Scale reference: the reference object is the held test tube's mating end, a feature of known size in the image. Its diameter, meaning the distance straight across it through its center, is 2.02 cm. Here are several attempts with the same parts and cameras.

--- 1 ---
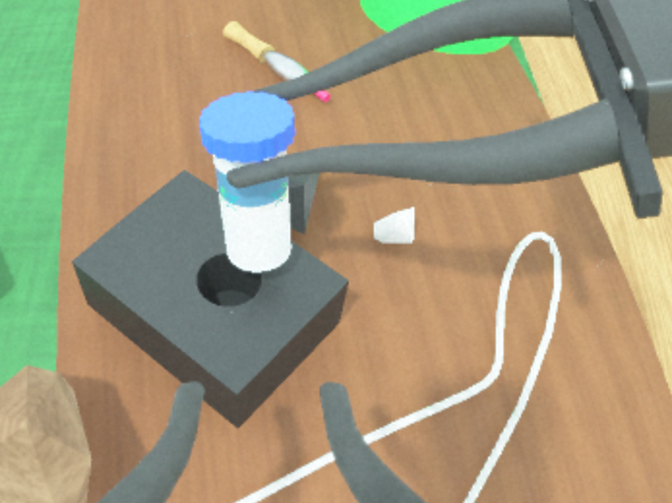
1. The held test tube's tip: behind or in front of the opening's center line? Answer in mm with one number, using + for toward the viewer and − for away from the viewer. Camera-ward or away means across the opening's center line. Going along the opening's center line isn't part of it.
-4.9
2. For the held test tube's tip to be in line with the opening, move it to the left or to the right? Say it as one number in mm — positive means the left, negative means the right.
9.8
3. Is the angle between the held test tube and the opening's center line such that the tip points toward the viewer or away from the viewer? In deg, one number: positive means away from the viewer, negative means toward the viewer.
-8.3

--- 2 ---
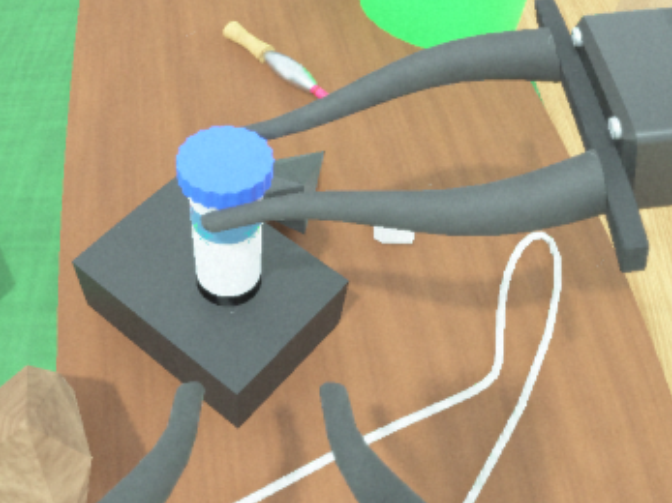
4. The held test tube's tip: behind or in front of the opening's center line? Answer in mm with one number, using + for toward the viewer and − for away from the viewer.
0.0
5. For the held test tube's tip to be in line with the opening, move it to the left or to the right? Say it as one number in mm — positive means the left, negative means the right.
0.0
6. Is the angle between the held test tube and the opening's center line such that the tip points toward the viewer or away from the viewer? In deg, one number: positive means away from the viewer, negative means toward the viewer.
0.0

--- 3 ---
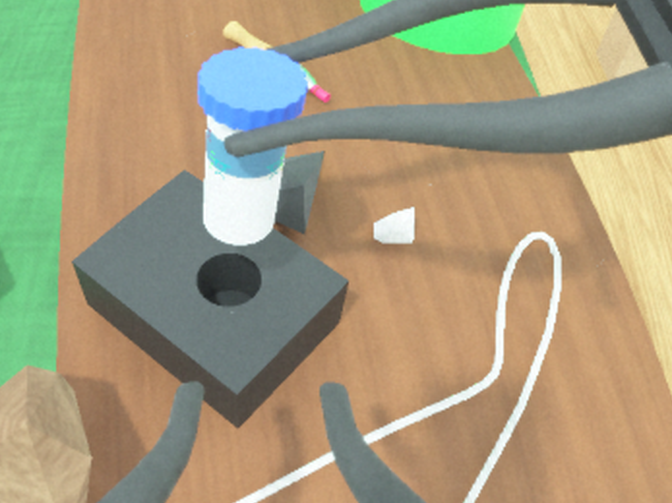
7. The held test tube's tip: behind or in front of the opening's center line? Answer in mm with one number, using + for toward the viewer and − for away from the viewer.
0.3
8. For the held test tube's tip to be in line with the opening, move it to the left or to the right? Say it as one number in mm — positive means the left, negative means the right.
3.4
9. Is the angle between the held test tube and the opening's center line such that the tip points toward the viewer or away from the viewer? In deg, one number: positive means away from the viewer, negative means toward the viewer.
-1.6

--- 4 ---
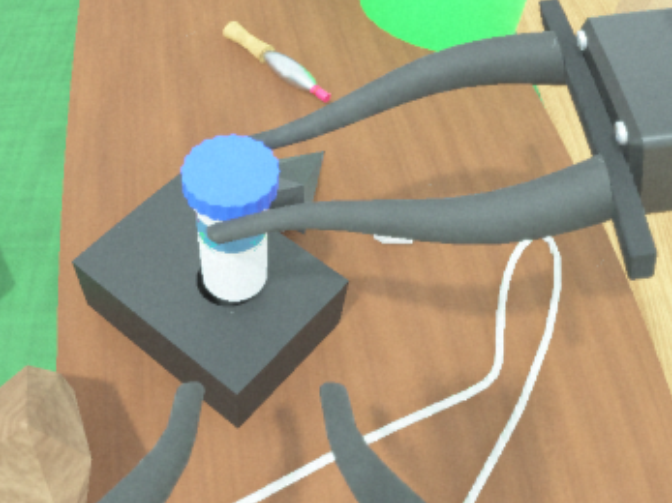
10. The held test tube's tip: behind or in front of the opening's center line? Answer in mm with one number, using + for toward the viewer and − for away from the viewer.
0.6
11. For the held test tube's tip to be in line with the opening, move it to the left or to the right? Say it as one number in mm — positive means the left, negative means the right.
2.0
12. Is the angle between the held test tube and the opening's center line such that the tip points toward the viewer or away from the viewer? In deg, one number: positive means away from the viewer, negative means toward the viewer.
2.4

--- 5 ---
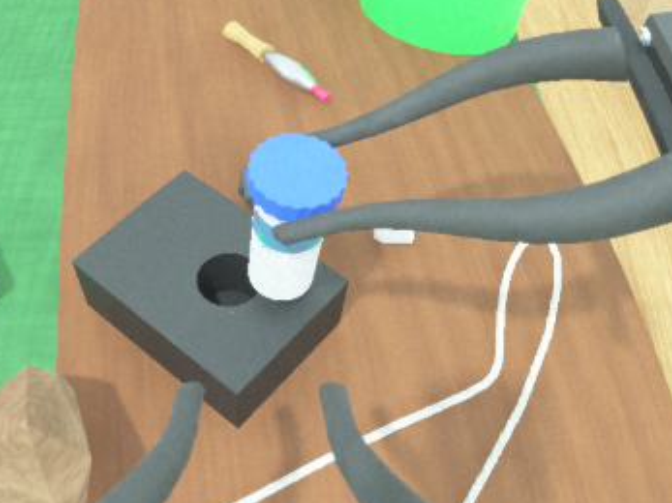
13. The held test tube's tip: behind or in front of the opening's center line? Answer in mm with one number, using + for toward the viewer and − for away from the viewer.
2.0
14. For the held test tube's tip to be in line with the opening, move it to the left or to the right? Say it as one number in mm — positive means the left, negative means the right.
16.5
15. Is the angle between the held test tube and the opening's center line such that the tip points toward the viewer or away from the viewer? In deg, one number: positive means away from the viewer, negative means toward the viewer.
3.6

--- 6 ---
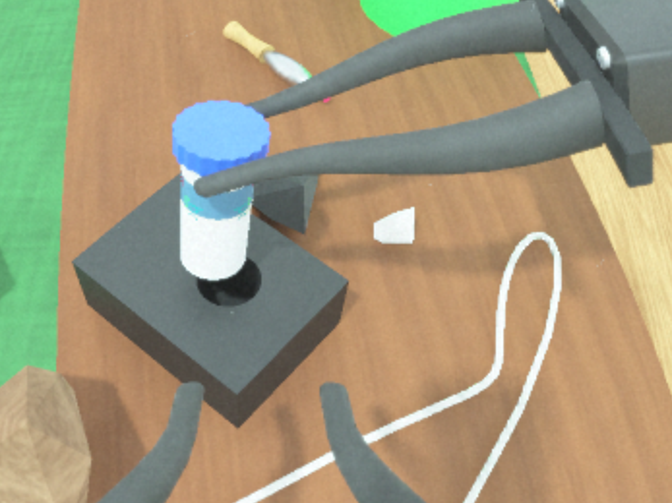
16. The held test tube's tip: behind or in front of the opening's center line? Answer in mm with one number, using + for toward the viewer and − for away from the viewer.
-2.2
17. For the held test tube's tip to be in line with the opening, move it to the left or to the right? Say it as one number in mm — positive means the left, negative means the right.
-4.8
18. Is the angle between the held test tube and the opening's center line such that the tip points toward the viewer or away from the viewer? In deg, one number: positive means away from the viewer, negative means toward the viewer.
-3.9

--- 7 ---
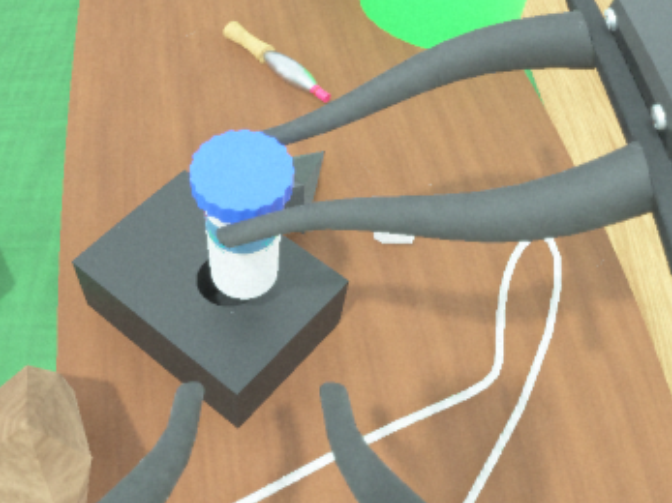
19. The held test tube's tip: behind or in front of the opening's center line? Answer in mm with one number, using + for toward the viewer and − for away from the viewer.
4.9
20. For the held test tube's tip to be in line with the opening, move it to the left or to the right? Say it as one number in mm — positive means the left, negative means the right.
4.9
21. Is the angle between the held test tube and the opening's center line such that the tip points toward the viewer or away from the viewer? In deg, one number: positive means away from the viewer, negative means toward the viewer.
6.1

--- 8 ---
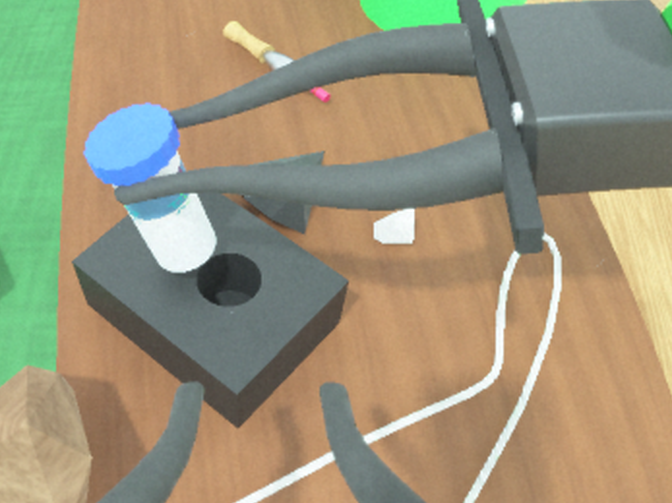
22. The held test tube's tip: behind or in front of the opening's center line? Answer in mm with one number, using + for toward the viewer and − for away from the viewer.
-8.2
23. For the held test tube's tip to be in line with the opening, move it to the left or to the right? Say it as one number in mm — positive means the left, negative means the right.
-12.9
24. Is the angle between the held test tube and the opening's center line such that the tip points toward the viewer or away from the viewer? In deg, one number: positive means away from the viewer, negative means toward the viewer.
-2.0
